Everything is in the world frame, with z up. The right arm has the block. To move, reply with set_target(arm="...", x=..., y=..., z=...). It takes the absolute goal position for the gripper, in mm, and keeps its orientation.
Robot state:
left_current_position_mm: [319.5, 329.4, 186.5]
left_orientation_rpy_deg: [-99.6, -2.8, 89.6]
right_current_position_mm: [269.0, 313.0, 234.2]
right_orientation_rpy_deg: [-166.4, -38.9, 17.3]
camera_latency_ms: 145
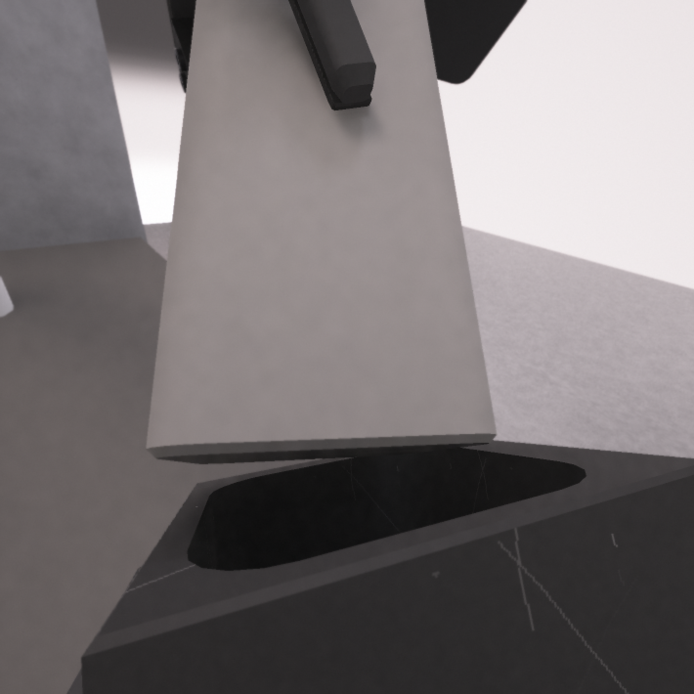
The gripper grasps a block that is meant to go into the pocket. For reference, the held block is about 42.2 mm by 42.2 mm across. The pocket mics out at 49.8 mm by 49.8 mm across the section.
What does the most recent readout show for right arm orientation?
[-166.4, -38.9, 17.3]
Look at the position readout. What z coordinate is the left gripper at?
186.5 mm
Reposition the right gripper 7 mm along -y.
set_target(arm="right", x=269.0, y=306.0, z=234.2)
